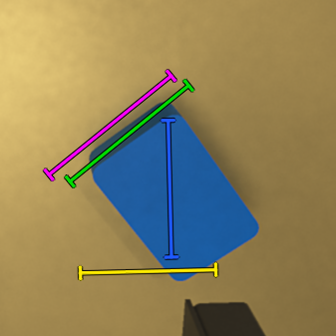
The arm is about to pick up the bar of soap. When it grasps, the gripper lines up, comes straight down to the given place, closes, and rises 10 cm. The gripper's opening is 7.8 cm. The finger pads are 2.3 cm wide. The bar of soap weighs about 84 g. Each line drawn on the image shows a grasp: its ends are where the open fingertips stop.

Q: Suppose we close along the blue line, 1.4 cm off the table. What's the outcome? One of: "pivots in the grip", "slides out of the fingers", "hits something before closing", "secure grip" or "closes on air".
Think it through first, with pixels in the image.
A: Open fingertips: [168, 120] and [171, 257]
Way in: a finger hits the bar of soap at [196, 264].
Answer: hits something before closing
